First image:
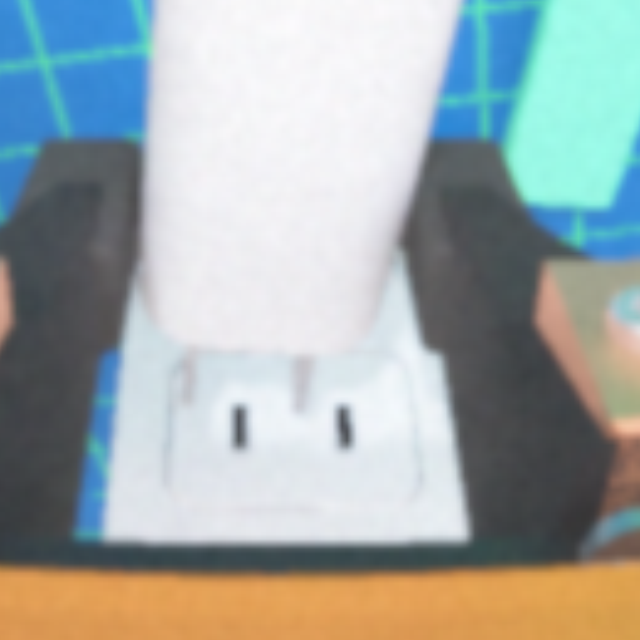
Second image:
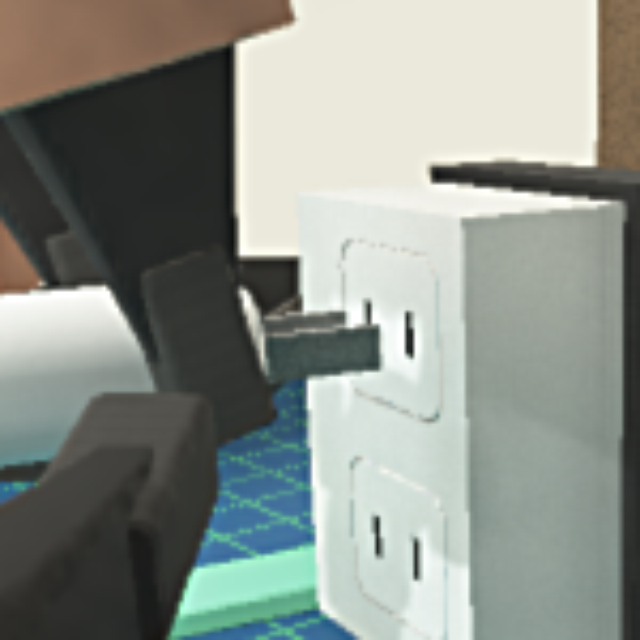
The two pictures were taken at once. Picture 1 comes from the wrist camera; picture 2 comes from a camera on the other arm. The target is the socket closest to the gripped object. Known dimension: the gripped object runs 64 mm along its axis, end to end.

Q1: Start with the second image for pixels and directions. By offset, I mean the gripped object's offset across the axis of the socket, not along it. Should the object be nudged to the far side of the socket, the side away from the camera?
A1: Yes
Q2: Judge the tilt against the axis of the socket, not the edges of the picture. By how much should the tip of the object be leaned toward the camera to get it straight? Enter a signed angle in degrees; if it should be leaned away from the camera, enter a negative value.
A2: -6°
